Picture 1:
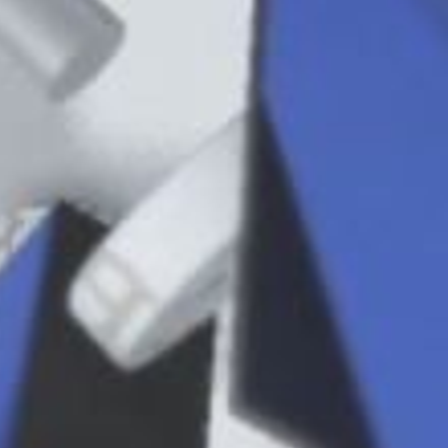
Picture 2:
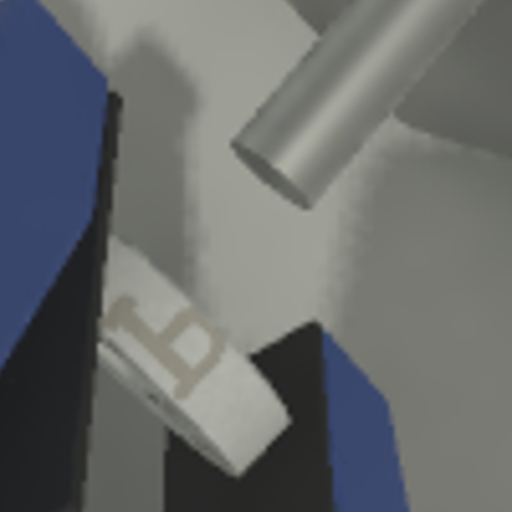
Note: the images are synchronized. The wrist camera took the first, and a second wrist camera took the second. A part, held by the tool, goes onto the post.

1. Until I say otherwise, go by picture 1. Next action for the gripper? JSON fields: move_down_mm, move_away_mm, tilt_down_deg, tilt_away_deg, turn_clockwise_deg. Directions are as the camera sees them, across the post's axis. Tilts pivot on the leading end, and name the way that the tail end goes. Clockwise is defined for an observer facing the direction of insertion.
{"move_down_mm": -0.5, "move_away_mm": 0.7, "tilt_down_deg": -4, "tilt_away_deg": -2, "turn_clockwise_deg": 0}
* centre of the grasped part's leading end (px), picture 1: [204, 186]
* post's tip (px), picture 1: [87, 63]
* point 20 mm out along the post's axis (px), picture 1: [320, 286]
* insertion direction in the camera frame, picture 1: [-0.72, -0.67, 0.19]
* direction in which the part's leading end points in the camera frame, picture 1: [-0.68, -0.72, 0.15]
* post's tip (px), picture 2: [270, 176]
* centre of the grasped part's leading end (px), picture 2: [167, 305]
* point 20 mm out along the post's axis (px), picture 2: [70, 413]
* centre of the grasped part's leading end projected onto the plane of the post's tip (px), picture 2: [275, 177]
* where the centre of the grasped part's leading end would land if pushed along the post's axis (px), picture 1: [79, 66]
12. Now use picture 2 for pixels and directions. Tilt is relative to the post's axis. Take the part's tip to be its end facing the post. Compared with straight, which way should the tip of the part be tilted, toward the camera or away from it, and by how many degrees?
Toward the camera, 1.9°
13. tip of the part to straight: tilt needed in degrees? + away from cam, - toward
-1.9°
